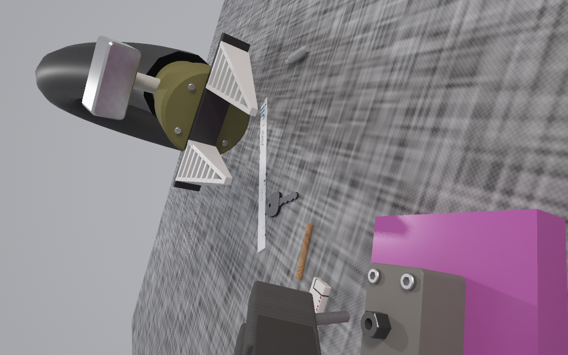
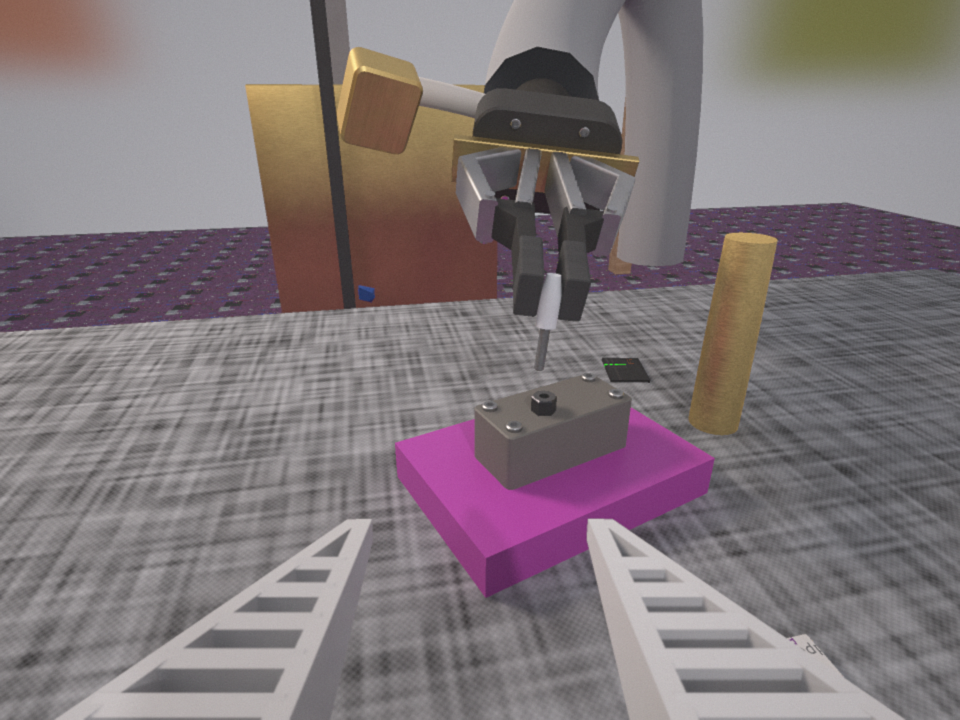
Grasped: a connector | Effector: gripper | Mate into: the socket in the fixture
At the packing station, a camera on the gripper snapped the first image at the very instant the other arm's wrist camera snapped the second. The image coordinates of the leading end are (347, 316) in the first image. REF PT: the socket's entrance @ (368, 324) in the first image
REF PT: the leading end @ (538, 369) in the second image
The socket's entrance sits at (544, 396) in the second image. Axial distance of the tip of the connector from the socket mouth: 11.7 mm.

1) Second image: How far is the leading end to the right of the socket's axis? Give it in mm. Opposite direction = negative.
-2.8
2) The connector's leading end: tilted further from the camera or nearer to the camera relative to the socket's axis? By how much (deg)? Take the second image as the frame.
5.3° nearer
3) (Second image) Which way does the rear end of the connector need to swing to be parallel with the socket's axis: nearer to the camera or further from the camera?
nearer
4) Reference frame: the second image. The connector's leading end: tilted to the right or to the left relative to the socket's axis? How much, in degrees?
5.9° left
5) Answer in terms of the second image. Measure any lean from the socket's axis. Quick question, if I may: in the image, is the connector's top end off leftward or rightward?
It is off 5.9° rightward.
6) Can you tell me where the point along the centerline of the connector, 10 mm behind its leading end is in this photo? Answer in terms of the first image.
(325, 318)
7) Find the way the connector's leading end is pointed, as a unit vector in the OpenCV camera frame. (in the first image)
[0.88, 0.11, 0.47]
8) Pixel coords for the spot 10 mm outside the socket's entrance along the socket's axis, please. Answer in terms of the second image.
(545, 373)
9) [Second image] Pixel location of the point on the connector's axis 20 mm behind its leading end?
(546, 321)
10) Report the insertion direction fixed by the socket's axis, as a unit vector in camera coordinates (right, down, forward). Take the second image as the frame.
[0.00, 0.90, 0.43]
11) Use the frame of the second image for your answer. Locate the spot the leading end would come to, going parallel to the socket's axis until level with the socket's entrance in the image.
(537, 395)
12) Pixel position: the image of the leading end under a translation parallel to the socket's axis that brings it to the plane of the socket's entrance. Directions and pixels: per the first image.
(371, 318)
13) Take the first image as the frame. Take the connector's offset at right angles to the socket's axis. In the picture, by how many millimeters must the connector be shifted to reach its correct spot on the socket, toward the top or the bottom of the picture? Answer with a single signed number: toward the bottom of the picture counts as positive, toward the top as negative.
+2.1 mm
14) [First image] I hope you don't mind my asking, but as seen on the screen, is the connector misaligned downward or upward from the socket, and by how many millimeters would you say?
Upward, 2.1 mm
